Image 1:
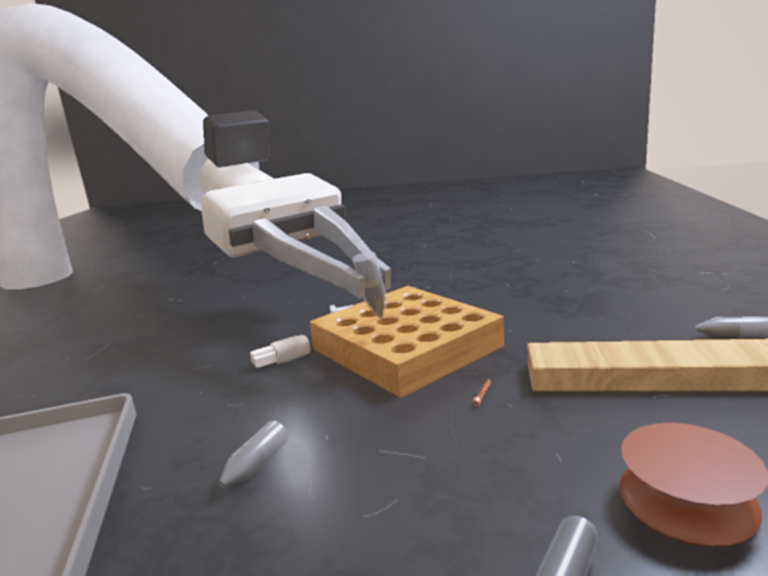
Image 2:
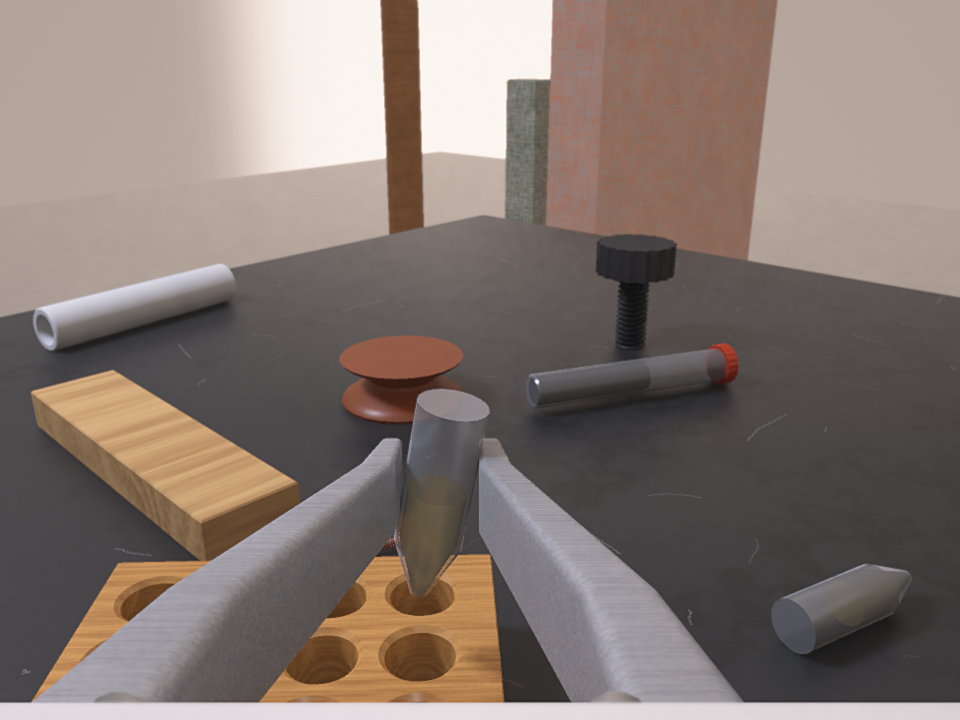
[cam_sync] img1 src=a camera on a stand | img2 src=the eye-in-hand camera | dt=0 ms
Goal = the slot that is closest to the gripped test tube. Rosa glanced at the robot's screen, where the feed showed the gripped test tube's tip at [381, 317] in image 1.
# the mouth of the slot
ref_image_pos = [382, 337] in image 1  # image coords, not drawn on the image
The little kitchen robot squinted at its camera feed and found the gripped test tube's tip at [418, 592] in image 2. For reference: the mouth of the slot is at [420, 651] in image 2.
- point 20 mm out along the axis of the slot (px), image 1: [379, 309]
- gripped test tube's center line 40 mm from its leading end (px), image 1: [365, 262]
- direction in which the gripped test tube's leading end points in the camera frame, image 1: [0.24, 0.88, 0.41]
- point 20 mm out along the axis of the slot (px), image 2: [417, 573]
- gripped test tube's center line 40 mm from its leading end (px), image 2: [450, 422]
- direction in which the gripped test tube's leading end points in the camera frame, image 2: [-0.18, 0.92, 0.35]
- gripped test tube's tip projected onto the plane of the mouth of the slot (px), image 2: [420, 648]
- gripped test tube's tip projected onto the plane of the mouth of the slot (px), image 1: [383, 338]
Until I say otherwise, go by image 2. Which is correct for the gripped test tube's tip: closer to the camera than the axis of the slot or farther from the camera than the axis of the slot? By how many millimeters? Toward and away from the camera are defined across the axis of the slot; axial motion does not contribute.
farther, 0.9 mm
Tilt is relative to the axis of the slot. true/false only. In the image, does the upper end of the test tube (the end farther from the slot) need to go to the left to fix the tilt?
true
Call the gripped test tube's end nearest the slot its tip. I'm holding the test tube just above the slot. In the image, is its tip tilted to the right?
No
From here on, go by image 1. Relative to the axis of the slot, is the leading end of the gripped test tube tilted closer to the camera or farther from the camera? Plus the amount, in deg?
farther, 6°
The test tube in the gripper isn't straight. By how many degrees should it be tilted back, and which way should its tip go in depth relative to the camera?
6°, tip toward the camera
